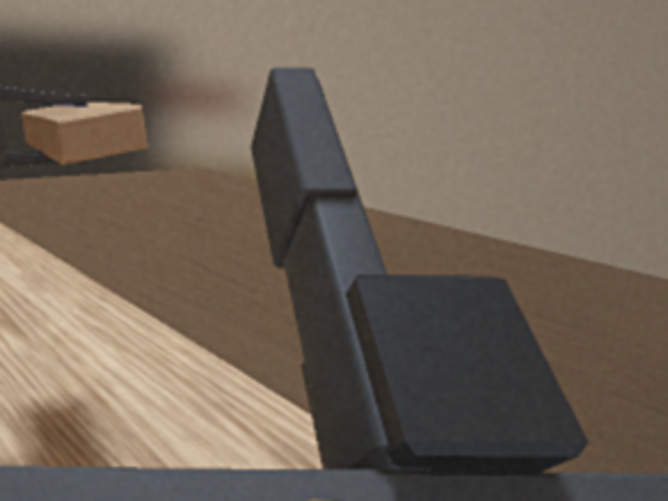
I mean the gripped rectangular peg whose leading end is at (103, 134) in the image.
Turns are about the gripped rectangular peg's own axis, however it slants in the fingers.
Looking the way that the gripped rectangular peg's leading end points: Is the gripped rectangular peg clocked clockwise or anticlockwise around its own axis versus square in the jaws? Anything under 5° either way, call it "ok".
clockwise

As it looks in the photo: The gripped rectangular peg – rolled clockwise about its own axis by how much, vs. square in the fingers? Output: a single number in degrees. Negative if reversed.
-12
